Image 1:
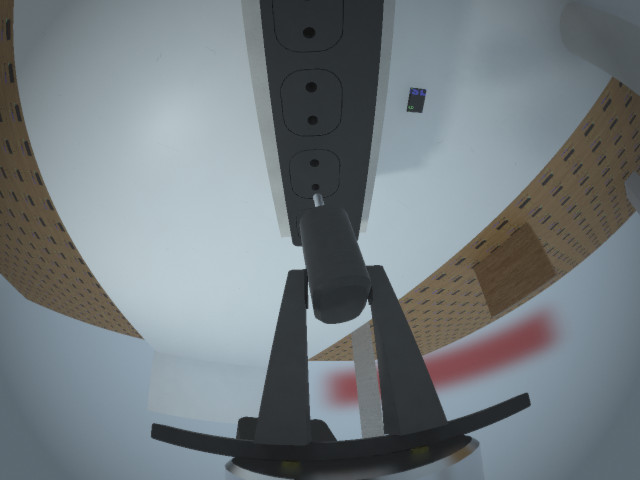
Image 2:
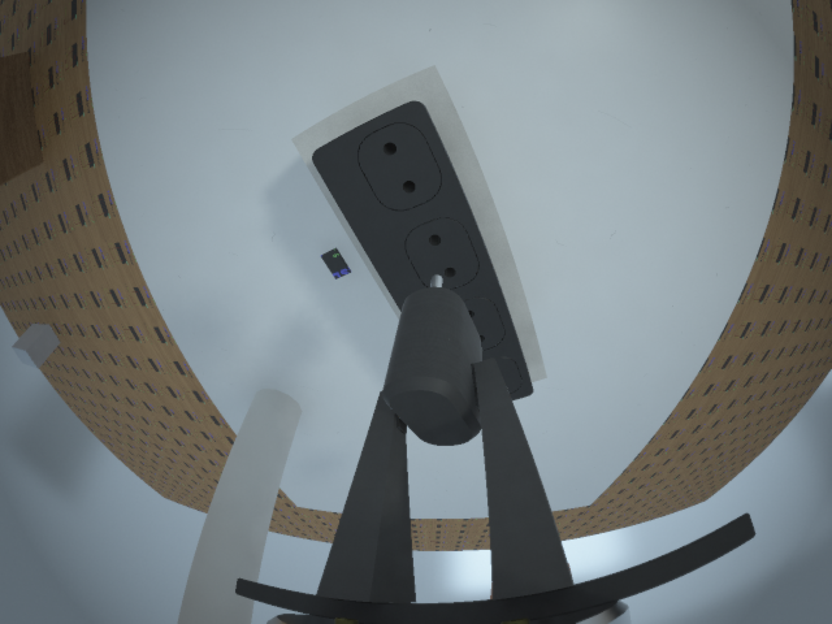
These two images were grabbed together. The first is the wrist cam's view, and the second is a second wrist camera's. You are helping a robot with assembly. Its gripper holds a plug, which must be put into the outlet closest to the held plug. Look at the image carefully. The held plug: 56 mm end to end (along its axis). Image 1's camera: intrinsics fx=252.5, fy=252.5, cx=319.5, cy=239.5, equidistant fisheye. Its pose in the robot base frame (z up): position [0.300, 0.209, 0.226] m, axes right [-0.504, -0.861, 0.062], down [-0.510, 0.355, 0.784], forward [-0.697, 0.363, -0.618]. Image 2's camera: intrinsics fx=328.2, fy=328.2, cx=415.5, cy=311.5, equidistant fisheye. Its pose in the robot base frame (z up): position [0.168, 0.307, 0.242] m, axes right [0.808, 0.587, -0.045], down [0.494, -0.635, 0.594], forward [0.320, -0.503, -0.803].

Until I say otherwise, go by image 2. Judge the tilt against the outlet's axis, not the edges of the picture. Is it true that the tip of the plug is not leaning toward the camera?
No

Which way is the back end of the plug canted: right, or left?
It's canted left.

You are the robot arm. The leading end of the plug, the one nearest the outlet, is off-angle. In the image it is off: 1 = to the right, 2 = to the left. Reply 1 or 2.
1

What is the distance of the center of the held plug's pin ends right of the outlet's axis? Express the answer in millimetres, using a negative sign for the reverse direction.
0.6

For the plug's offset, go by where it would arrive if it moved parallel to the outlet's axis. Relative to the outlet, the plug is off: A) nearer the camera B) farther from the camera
B

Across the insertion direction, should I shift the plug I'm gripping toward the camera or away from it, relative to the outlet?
I should shift it toward the camera.
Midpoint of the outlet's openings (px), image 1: [315, 175]
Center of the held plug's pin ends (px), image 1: [317, 210]
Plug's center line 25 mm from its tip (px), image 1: [327, 246]
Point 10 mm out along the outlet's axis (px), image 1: [315, 185]
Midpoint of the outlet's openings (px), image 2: [442, 256]
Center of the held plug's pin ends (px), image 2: [446, 296]
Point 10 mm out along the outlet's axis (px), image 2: [443, 266]
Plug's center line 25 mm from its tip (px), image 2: [441, 342]
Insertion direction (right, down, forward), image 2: [0.05, -0.59, 0.80]
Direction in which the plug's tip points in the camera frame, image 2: [0.13, -0.66, 0.74]
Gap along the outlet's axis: 32.3 mm
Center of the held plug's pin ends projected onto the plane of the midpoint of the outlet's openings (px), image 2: [444, 259]
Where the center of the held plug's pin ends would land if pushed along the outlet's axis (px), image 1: [314, 173]
